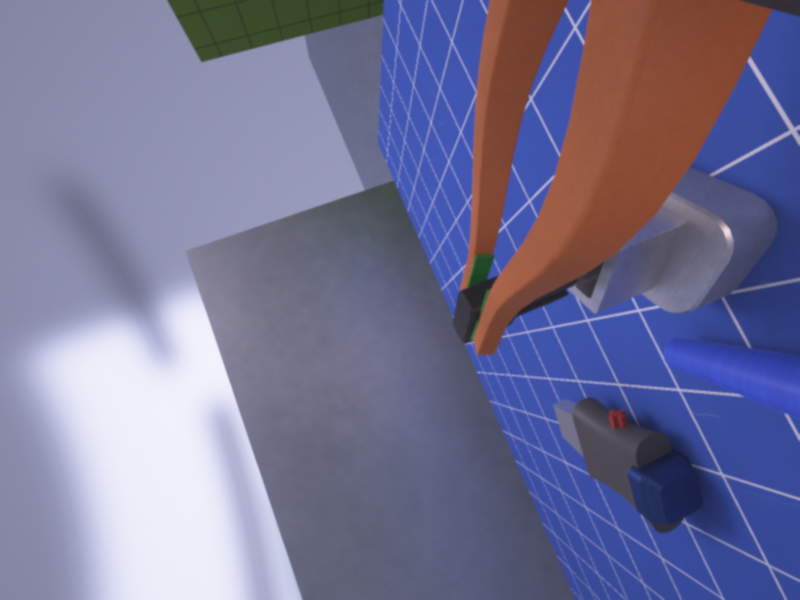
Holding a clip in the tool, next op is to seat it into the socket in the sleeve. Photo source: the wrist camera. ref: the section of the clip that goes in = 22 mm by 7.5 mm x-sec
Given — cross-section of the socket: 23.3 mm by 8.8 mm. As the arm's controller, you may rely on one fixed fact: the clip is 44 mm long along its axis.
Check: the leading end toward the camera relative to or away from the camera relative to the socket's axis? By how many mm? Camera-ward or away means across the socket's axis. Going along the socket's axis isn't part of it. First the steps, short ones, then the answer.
Leading end at (570, 274), socket at (589, 270)
Gap along the axis ≈ 6.3 mm
Pushed straight in, it lands at (585, 268)
Its miss has a component of 2.8 px away from the camera
Scale that way ≈ 1.85 px/mm
Offset = 2.8 / 1.85 = 1.5 mm
Final answer: Away, 1.5 mm
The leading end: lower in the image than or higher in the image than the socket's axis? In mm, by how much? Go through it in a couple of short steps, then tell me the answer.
Leading end at (570, 274), socket at (589, 270)
Gap along the axis ≈ 6.3 mm
Pushed straight in, it lands at (585, 268)
Its miss has a component of 3.2 px up in the image
Scale that way ≈ 2.81 px/mm
Offset = 3.2 / 2.81 = 1.1 mm
Final answer: Higher, 1.1 mm
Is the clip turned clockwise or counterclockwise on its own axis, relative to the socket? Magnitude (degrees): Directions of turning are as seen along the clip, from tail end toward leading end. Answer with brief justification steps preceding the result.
Across its leading end, its midline runs from (564, 266) to (577, 282)
Matched to the socket, that would run from (563, 268) to (577, 280)
So it's rolled about 15° clockwise
Final answer: Clockwise, 15°
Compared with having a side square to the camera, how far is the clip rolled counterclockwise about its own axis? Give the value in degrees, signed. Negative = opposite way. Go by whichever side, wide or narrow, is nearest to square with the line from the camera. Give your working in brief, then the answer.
Across its leading end, its midline runs from (564, 266) to (577, 282)
Square to the camera, that would run from (566, 265) to (575, 284)
So it's rolled about 21° counterclockwise
Final answer: 21
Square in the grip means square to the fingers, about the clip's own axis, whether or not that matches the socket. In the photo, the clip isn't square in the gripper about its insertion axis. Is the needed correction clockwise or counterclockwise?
Counterclockwise
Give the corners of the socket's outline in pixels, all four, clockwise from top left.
(588, 237), (607, 251), (590, 300), (574, 285)
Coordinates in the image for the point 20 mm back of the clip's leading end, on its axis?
(522, 294)
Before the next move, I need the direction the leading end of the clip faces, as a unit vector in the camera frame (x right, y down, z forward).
[0.92, -0.36, 0.15]
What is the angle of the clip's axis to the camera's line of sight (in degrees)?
56°
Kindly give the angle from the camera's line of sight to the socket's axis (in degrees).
54°
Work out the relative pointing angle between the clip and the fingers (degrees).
100°
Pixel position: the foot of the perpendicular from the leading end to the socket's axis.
(574, 276)
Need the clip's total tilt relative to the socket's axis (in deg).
0°
